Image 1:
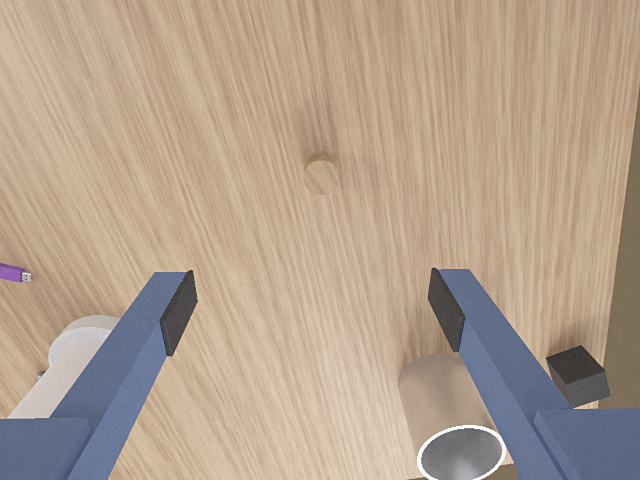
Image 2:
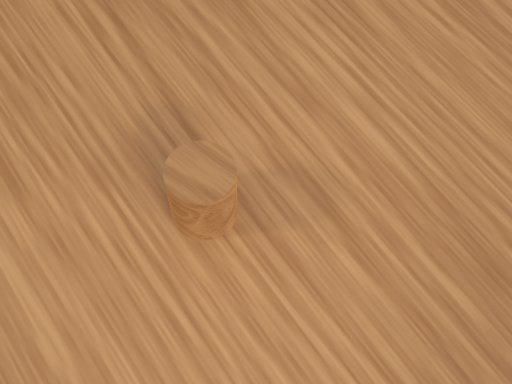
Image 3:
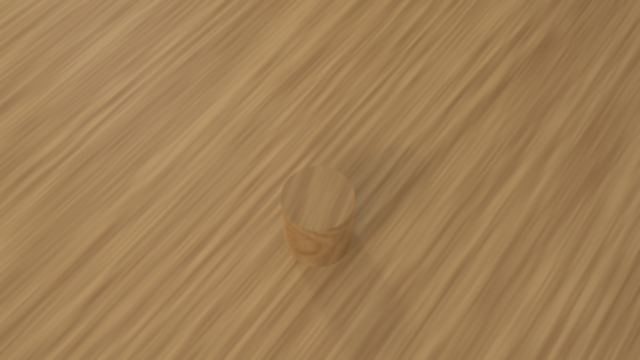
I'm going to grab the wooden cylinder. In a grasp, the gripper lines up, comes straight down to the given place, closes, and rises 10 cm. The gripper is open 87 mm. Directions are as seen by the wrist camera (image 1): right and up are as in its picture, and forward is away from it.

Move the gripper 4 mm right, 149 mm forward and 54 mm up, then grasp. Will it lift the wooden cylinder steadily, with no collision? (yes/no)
no
